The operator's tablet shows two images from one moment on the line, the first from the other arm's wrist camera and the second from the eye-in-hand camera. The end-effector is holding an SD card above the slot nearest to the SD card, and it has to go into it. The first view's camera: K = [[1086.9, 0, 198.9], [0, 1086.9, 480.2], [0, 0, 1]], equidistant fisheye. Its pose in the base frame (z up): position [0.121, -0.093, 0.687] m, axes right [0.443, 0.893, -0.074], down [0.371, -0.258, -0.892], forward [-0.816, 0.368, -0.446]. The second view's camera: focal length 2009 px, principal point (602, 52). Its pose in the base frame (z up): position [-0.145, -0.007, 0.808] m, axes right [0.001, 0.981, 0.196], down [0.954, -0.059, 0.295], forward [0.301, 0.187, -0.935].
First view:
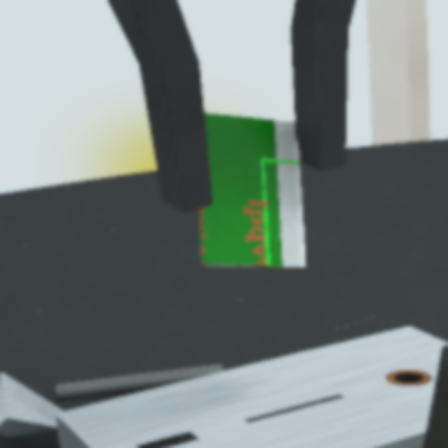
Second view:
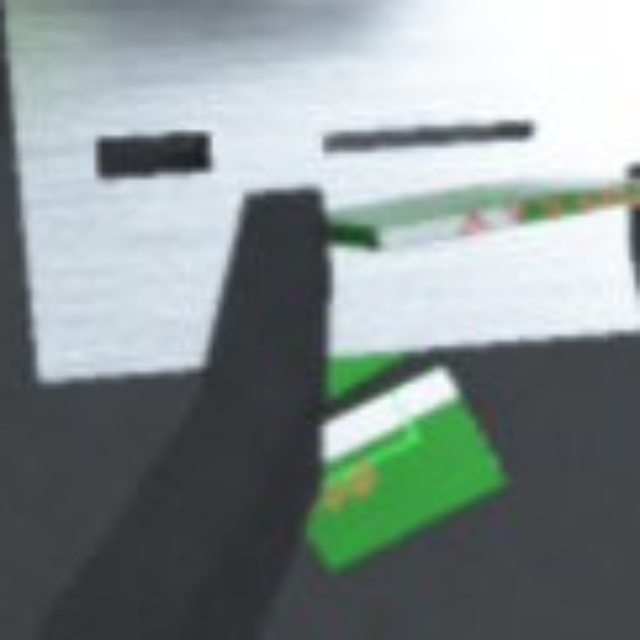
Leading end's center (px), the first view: (254, 266)
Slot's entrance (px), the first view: (295, 408)
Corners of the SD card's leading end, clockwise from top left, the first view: (201, 265), (206, 264), (305, 266), (299, 268)
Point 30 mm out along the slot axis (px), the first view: (289, 275)
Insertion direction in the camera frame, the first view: [0.07, 0.89, 0.45]
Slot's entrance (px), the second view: (431, 136)
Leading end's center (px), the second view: (411, 206)
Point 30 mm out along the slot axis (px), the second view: (466, 237)
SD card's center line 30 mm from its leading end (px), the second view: (510, 213)
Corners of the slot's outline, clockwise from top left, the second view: (321, 133), (537, 119), (538, 139), (322, 154)
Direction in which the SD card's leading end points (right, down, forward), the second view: [-0.36, 0.05, 0.93]
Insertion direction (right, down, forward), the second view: [-0.20, -0.29, 0.94]
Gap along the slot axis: 32 mm
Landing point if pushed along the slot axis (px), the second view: (380, 101)
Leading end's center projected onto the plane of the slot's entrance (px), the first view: (262, 407)
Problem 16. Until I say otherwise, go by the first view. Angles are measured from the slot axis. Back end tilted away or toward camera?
away
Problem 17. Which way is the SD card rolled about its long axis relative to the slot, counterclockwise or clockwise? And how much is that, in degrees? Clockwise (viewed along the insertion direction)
Counterclockwise, 4 degrees
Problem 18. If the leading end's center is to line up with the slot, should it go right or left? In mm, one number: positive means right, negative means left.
7
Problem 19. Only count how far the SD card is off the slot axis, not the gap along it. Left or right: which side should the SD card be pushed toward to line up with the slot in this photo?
right
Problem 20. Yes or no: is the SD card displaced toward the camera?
No
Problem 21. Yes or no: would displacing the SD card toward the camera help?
Yes
